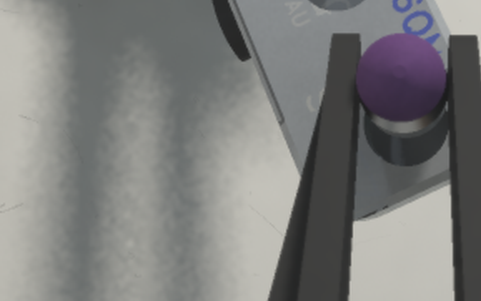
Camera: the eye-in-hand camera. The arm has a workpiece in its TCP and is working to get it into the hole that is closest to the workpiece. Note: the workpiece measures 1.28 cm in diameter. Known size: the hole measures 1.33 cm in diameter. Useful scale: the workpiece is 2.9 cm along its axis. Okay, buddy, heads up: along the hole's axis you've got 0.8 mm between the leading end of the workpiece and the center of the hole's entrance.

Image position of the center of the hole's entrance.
x=405, y=123
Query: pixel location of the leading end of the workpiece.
x=405, y=96
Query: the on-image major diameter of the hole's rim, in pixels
86 px
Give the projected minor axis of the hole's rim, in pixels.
85 px
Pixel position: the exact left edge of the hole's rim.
x=363, y=123
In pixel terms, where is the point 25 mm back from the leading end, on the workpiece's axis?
x=400, y=75
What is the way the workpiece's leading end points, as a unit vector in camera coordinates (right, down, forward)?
[0.03, 0.20, 0.98]
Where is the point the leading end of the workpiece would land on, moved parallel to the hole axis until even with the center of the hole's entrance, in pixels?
x=406, y=97
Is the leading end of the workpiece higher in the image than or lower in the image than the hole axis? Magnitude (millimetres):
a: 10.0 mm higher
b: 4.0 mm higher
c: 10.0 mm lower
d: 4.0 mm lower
b
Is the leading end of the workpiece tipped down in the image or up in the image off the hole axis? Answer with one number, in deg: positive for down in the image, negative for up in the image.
-1.9
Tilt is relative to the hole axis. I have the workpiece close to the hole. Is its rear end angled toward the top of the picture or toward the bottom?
Bottom
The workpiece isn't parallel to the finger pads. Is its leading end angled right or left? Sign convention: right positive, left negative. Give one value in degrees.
+1.8
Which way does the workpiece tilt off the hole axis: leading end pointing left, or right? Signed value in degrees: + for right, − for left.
-3.7
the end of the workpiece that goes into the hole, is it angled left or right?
left
